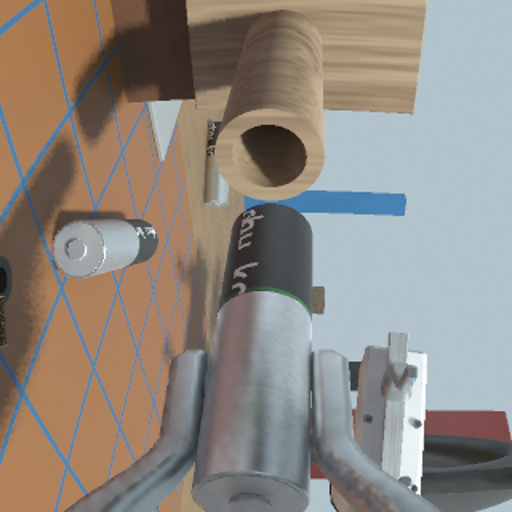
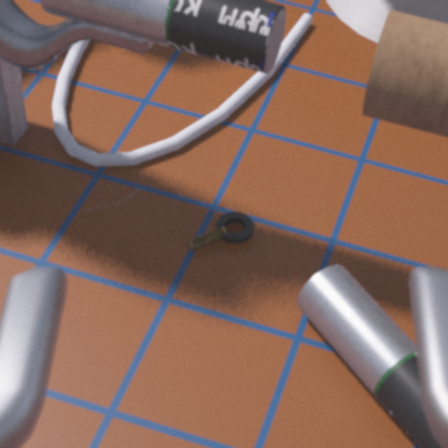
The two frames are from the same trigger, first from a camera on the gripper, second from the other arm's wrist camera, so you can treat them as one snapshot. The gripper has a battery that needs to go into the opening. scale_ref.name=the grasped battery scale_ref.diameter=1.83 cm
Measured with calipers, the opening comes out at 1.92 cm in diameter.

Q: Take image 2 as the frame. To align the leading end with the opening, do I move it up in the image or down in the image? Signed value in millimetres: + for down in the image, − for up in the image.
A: -0.5
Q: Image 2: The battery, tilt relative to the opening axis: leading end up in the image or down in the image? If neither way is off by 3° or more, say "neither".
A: neither
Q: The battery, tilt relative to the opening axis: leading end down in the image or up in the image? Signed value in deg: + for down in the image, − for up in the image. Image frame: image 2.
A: 1
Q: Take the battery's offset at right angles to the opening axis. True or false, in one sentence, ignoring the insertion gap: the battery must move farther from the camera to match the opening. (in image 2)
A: True, it must move farther from the camera.
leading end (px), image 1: (272, 235)
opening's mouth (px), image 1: (269, 157)
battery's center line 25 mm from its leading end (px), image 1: (265, 314)
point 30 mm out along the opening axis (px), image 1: (260, 229)
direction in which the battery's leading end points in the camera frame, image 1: [0.03, -0.77, 0.63]
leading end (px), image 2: (276, 40)
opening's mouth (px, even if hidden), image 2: (376, 63)
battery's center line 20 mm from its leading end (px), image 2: (206, 21)
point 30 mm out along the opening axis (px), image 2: (270, 36)
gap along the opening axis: 27.3 mm
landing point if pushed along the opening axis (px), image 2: (374, 65)
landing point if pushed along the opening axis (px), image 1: (278, 169)
